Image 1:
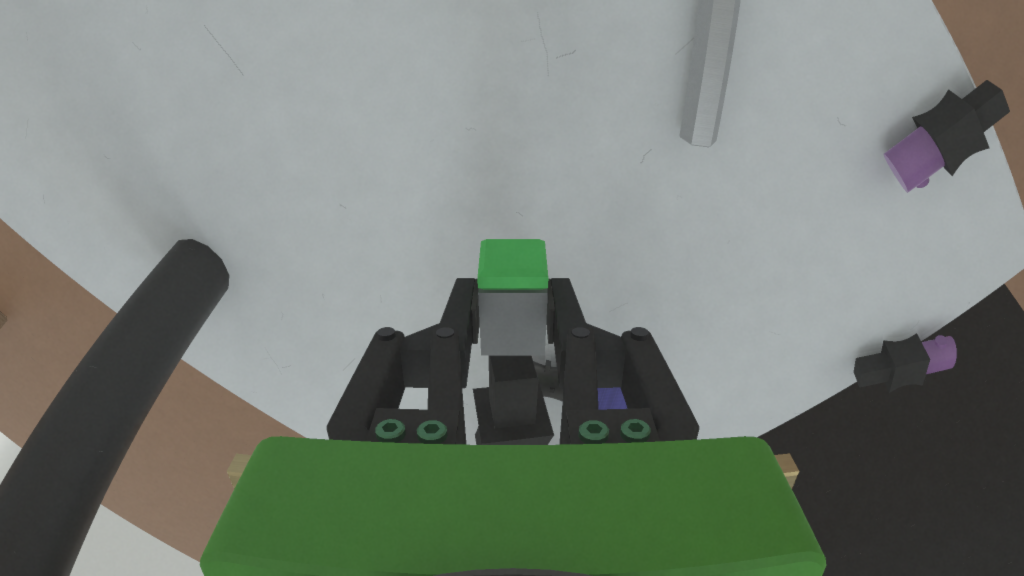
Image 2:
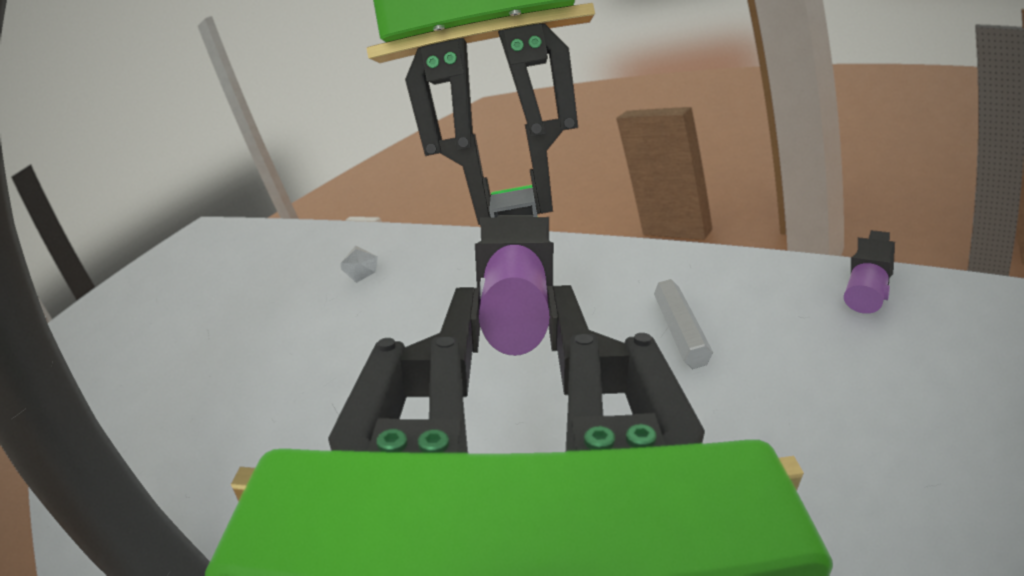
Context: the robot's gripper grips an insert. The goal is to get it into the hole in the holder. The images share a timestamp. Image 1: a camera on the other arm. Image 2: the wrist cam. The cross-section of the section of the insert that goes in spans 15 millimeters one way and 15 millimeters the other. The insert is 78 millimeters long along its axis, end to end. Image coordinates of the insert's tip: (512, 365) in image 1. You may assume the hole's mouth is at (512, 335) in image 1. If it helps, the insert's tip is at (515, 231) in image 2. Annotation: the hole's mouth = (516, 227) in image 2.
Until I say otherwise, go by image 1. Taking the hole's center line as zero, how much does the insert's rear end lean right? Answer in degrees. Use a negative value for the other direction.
-1.0

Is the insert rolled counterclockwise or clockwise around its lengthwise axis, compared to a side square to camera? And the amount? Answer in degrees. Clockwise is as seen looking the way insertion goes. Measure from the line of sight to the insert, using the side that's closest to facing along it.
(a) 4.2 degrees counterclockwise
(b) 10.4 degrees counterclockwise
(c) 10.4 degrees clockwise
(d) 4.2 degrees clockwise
c

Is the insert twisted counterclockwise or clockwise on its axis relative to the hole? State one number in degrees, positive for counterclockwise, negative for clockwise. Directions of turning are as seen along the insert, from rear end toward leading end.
-9.5

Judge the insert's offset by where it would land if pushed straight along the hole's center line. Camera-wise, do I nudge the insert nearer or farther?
farther
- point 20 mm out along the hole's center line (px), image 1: (512, 377)
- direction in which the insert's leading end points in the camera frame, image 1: [0.02, -0.81, -0.58]
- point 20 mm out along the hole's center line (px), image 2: (516, 242)
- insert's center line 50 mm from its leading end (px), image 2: (514, 279)
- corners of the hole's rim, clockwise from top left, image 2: (493, 212), (531, 205), (538, 241), (501, 247)
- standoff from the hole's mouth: 12 mm
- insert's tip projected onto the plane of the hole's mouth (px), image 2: (515, 222)
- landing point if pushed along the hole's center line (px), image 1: (512, 339)

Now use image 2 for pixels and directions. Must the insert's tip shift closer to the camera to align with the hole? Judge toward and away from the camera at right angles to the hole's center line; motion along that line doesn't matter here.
no
